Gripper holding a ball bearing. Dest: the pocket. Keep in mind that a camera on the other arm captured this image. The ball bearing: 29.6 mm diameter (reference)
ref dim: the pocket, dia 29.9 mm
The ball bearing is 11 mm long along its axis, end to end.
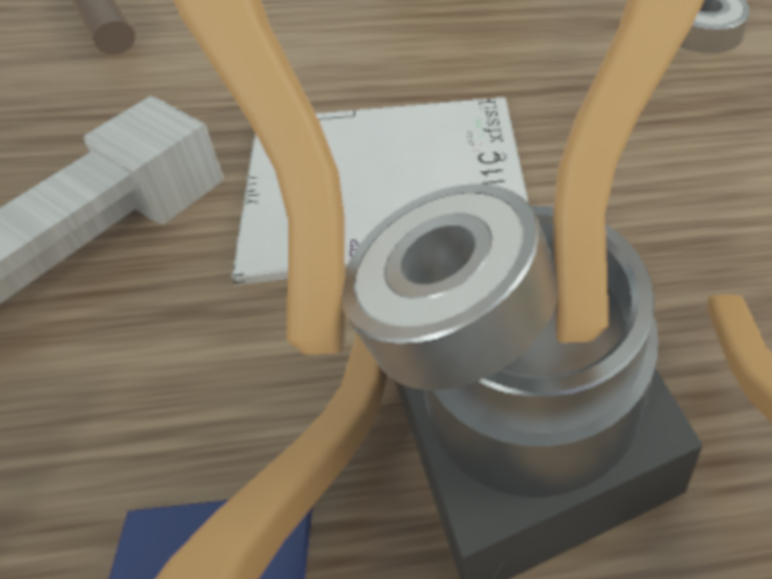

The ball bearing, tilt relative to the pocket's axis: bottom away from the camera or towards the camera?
towards
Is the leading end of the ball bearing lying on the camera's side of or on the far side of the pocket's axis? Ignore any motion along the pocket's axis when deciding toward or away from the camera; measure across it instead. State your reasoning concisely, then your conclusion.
Bottom at [464, 302], pocket at [540, 288]
Gap along the axis ≈ 6.5 mm
Pushed straight in, it lands at [465, 327]
Its miss has a component of 37.0 px towards the camera
Scale that way ≈ 5.32 px/mm
Offset = 37.0 / 5.32 = 7.0 mm
Final answer: camera's side
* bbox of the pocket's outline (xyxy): [448, 219, 631, 372]
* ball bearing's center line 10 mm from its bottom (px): [439, 256]
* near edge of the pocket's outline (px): [544, 372]
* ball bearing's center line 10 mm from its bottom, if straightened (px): [461, 259]
